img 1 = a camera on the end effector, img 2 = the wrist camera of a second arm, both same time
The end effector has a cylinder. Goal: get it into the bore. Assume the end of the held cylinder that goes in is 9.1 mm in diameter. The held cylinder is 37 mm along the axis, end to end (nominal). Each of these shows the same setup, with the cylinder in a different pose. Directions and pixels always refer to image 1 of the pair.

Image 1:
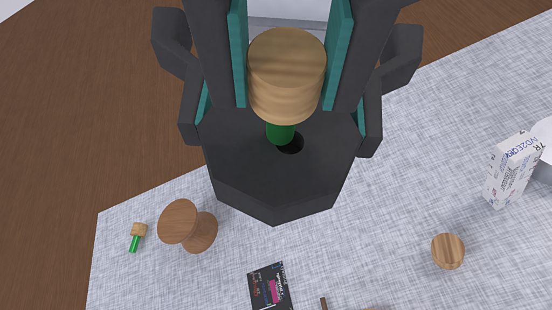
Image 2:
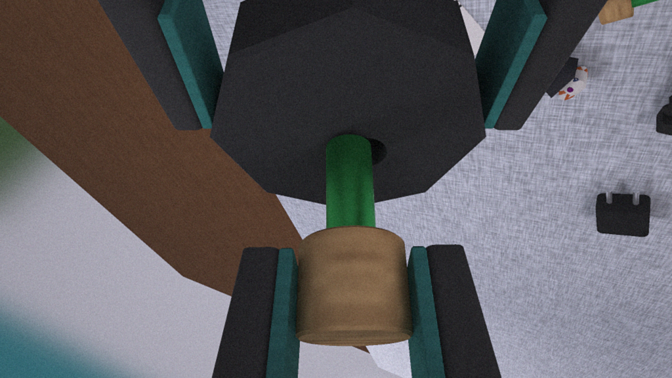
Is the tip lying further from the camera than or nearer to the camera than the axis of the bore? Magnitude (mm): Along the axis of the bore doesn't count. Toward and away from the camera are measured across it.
2.5 mm further

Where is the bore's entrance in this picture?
(289, 141)

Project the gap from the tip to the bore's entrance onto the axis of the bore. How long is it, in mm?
0.7 mm

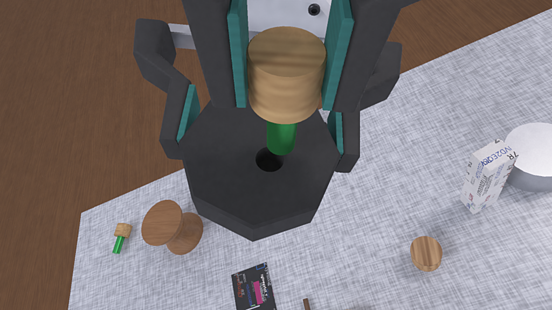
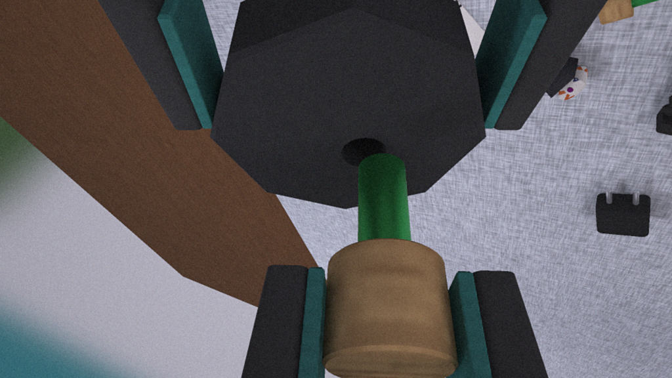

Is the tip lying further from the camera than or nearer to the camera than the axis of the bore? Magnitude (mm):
2.9 mm further

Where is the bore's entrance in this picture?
(269, 159)

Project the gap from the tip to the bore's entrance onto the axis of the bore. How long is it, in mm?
6.3 mm
